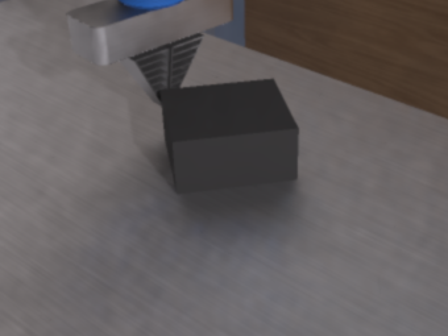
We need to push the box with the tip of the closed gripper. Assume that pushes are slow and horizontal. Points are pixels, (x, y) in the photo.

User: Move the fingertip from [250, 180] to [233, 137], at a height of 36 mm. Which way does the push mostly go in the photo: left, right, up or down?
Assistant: up

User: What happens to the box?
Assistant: It slides along with almost no turn.
